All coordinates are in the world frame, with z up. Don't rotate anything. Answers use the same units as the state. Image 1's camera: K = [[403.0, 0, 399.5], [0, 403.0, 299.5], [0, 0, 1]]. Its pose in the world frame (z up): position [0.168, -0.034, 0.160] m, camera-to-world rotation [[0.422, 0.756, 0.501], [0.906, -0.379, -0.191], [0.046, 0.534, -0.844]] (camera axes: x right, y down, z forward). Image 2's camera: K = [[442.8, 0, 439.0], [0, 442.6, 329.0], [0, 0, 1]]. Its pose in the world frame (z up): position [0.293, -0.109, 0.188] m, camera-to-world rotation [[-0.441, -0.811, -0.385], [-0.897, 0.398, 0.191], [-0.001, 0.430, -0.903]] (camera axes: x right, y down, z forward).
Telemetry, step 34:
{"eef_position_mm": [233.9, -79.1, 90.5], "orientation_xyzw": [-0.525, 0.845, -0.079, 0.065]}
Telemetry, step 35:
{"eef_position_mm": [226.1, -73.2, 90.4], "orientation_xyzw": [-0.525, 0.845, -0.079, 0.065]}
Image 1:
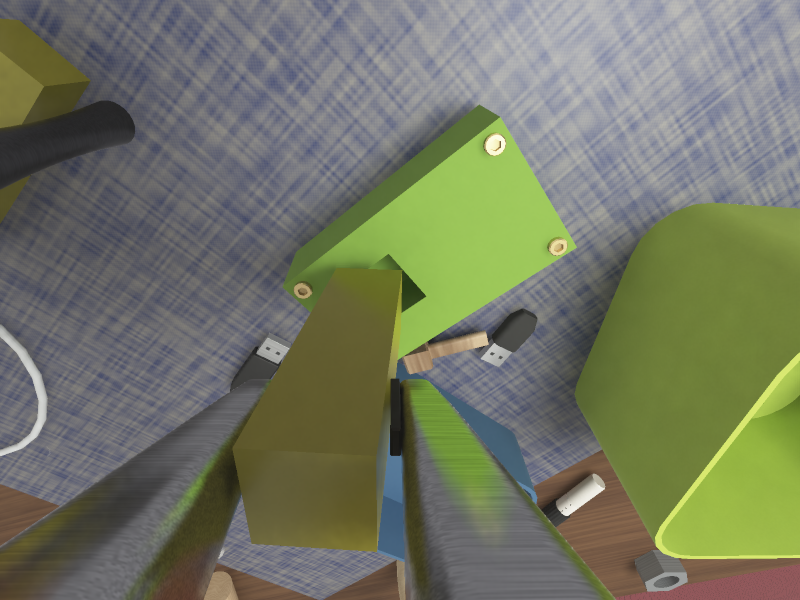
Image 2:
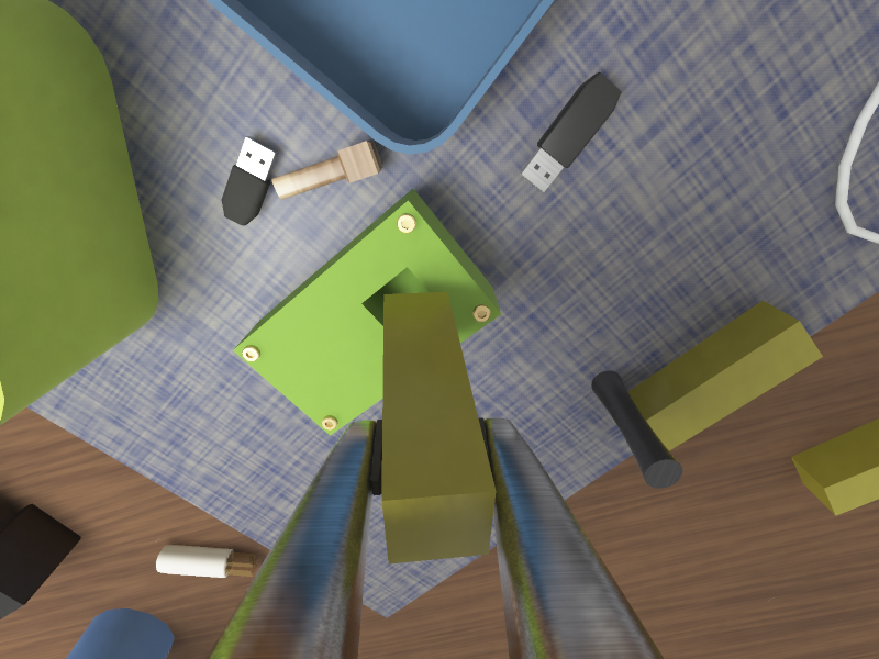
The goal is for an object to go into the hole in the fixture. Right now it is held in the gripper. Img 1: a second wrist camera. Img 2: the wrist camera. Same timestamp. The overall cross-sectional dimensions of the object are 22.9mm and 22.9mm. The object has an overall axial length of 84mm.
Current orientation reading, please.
[-0.525, 0.845, -0.079, 0.065]
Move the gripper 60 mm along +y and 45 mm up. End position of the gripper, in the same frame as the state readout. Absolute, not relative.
[226.1, -13.2, 135.4]
